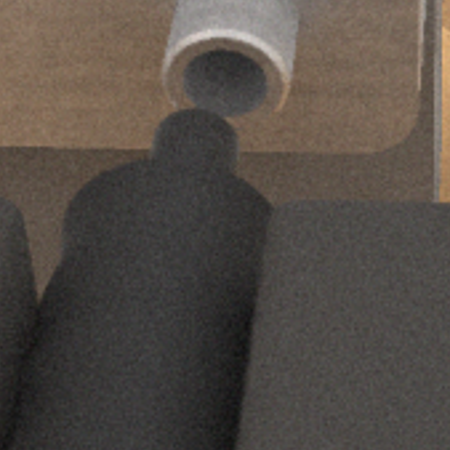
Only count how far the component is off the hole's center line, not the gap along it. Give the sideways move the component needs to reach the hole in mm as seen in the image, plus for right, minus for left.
+1.1 mm
